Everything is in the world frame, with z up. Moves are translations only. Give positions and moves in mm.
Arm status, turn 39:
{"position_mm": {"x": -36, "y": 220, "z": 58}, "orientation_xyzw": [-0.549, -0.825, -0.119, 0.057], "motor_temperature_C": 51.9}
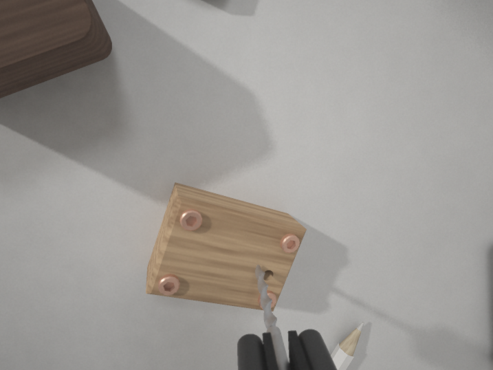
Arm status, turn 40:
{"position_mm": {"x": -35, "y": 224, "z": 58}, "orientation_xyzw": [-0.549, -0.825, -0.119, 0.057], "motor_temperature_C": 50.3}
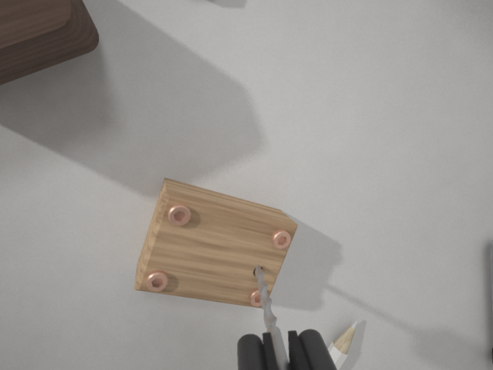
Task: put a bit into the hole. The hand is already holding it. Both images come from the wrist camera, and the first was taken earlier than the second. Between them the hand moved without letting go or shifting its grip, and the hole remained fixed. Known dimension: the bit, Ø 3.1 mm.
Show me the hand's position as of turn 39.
{"x": -36, "y": 220, "z": 58}

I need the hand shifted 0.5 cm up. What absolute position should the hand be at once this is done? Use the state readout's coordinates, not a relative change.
{"x": -35, "y": 224, "z": 63}
